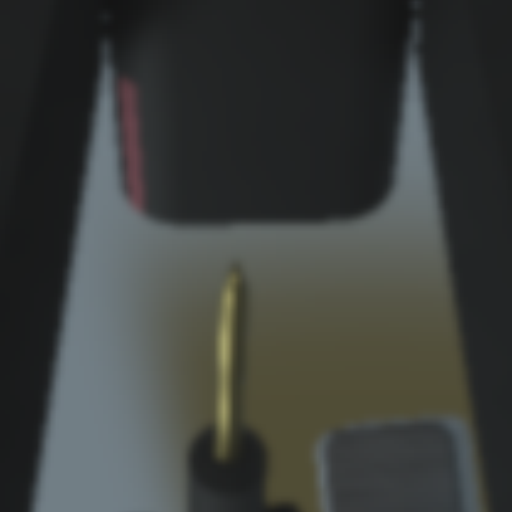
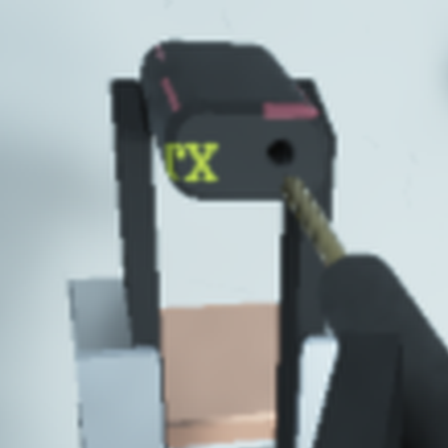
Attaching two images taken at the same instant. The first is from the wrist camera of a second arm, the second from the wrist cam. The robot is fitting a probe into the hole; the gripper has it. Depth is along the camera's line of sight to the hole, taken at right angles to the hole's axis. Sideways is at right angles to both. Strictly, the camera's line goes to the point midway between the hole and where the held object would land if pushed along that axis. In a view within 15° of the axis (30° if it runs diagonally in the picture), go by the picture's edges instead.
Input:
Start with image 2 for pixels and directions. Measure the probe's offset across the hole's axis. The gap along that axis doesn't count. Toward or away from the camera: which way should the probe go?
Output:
Away from the camera
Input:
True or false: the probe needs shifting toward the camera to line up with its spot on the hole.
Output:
False
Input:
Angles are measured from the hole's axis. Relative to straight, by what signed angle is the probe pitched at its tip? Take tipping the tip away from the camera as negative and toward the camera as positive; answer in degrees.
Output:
+2°
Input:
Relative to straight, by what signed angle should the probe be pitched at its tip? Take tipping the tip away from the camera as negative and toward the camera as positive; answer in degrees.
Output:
-2°
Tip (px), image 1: [235, 263]
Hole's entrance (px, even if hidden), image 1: [205, 164]
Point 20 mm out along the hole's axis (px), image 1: [208, 279]
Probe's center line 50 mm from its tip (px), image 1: [226, 489]
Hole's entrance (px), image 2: [280, 152]
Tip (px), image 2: [285, 177]
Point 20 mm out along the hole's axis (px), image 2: [304, 192]
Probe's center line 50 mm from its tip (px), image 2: [375, 320]
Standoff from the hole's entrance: 20.6 mm
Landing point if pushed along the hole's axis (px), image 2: [262, 137]
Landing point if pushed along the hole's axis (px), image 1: [235, 143]
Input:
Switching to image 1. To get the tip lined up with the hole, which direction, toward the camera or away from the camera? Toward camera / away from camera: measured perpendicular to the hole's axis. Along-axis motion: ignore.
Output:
Toward
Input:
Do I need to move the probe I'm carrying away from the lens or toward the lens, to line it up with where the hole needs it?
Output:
I need to move it toward the lens.
